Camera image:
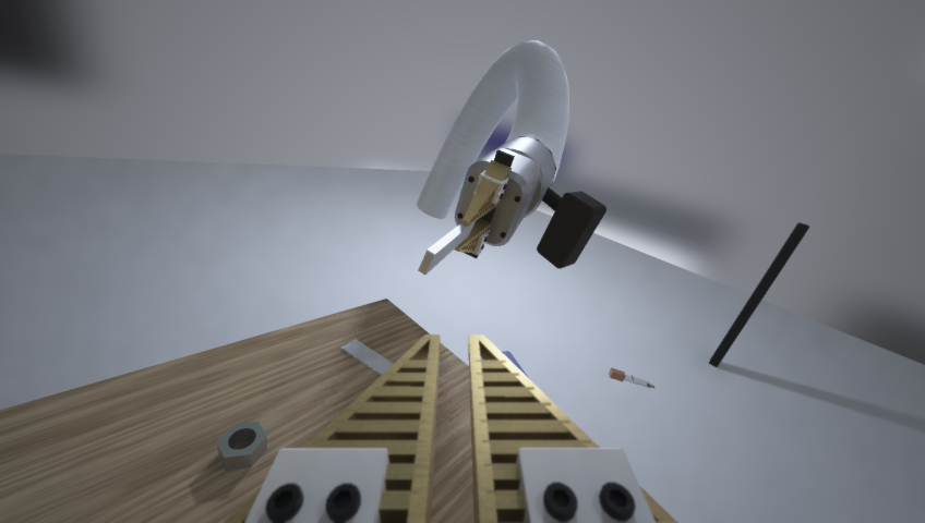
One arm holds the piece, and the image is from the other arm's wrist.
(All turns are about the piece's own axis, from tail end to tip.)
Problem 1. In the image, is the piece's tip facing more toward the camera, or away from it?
toward

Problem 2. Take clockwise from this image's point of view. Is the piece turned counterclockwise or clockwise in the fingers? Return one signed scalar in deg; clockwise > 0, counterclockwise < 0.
7

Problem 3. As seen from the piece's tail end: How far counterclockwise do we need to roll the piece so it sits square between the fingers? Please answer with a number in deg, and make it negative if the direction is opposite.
-7

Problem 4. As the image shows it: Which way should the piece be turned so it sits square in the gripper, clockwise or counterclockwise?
counterclockwise
